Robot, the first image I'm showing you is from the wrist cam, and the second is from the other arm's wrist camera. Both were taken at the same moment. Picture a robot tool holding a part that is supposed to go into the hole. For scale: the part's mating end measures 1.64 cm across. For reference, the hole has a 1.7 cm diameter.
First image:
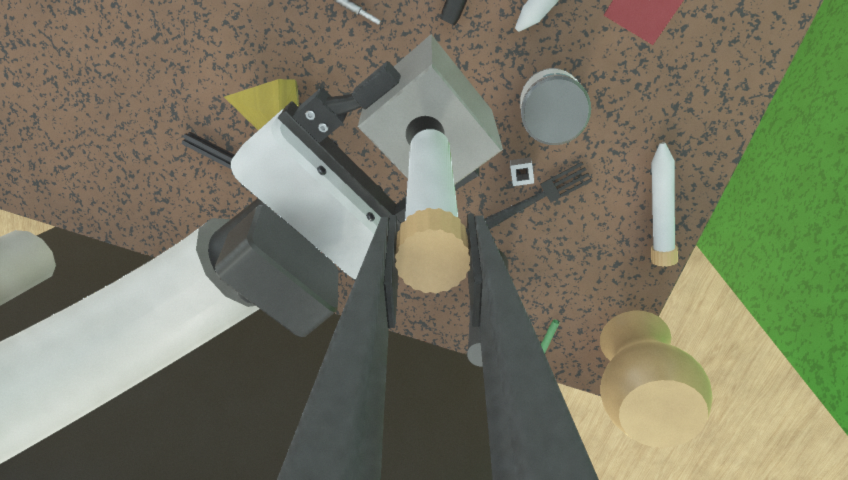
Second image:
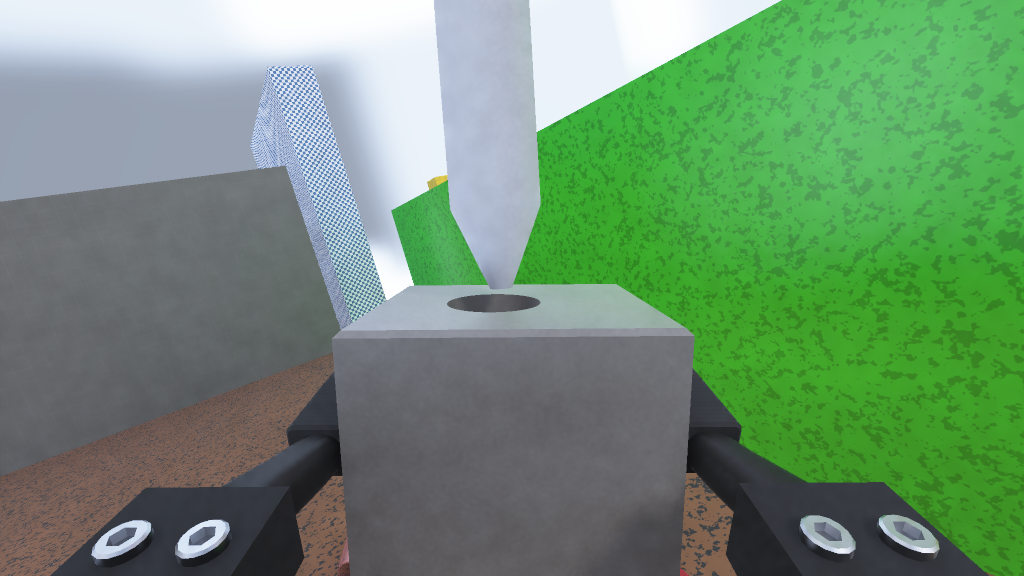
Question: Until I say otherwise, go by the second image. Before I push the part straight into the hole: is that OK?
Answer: No. Swing the part's rear end 3° right and 3° to the near side, pivoting on its tip. Shift the part 1.3 mm left and 1.5 mm to the near side. Then slide it straight in.
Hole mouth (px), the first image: [425, 134]
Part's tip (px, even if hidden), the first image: [429, 136]
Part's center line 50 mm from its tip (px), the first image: [430, 184]
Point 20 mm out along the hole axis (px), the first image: [425, 154]
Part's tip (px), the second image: [501, 287]
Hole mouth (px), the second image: [493, 302]
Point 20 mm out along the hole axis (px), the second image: [492, 189]
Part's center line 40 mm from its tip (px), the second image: [485, 60]
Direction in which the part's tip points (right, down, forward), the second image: [0.06, 0.99, 0.11]
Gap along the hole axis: 2.4 mm
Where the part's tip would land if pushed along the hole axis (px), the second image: [501, 300]
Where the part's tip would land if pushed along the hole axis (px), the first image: [429, 134]
